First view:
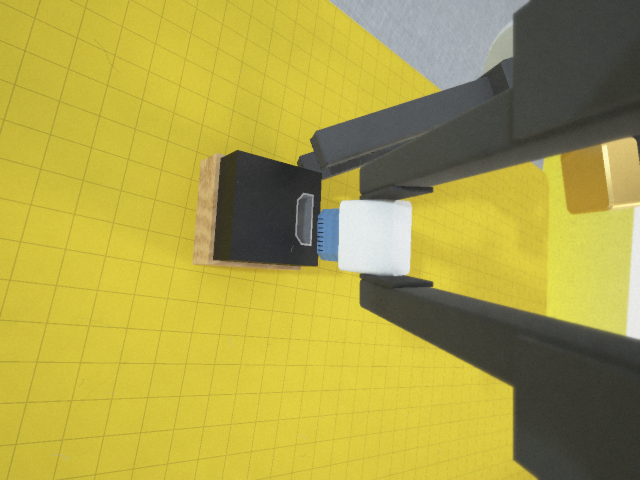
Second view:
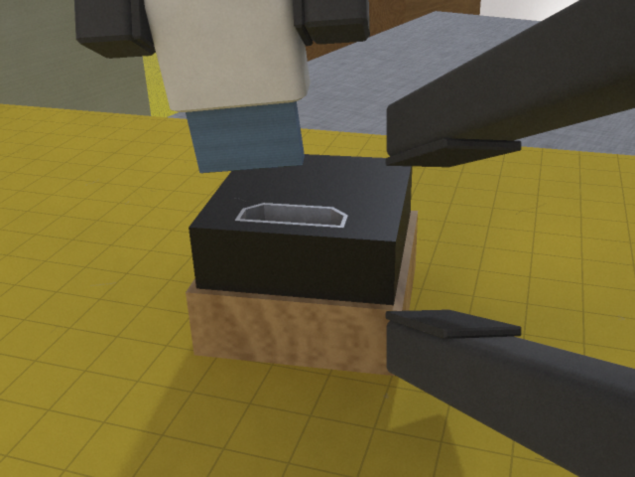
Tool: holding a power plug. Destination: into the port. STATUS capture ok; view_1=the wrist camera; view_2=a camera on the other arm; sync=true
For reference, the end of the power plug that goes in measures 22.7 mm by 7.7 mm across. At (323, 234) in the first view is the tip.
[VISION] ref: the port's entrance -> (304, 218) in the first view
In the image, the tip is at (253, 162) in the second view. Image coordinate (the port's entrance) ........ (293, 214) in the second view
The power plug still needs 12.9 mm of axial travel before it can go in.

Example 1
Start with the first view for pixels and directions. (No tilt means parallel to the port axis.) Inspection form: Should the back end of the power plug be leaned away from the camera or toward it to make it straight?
The back end should be leaned 3° toward the camera.

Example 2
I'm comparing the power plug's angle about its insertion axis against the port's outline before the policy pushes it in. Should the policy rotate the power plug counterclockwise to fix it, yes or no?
No.

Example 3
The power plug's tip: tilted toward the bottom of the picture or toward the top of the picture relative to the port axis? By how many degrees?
Up, 6 degrees
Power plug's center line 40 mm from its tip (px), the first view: (397, 237)
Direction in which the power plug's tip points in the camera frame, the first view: [-0.69, -0.04, 0.73]
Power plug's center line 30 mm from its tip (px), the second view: (227, 25)
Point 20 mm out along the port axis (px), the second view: (289, 130)
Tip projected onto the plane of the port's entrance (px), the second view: (257, 214)
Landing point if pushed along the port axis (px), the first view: (305, 236)

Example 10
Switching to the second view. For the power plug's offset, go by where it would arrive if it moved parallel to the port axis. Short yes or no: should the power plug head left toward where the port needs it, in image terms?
No

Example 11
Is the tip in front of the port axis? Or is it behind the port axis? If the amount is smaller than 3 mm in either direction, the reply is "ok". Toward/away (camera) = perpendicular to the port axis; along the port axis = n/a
ok
